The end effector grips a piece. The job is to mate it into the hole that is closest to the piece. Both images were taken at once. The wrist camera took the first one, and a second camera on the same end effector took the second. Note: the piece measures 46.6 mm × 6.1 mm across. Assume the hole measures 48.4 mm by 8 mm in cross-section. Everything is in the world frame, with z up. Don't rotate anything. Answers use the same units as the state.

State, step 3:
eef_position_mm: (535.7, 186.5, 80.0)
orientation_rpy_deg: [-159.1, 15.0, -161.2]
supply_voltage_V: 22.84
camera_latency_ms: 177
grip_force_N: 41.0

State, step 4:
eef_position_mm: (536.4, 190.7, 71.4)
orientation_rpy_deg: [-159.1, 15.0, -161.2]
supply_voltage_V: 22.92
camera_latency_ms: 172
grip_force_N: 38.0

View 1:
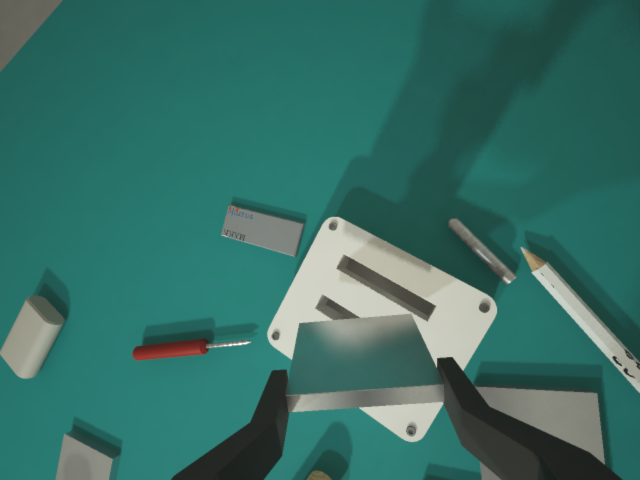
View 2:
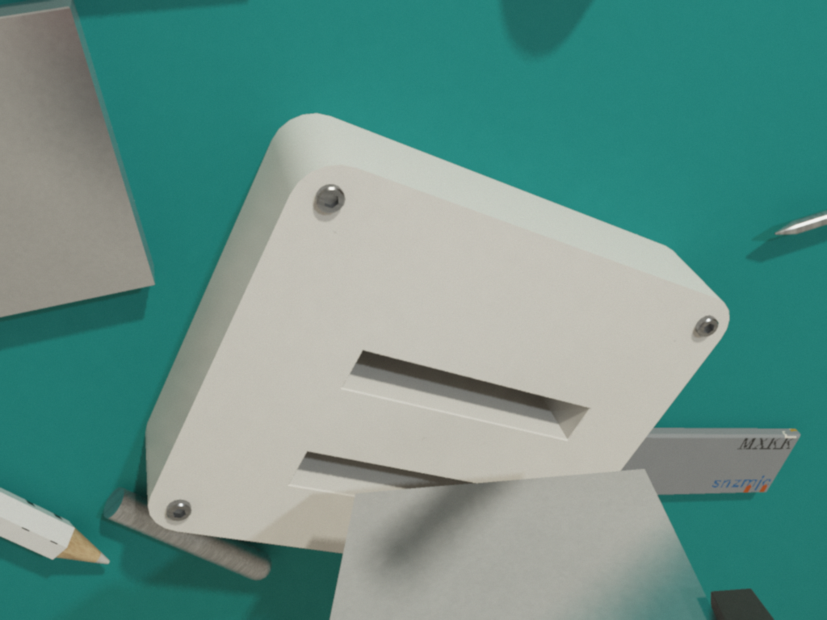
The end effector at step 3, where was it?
(535.7, 186.5, 80.0)
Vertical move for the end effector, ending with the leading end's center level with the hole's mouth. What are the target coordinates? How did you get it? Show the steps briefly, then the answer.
Now at (536.4, 190.7, 71.4)
Move by (0.0, 0.0, -19.2)
x: 536.4 + 0.0 = 536.4
y: 190.7 + 0.0 = 190.7
z: 71.4 - 19.2 = 52.2
Answer: (536.4, 190.7, 52.2)
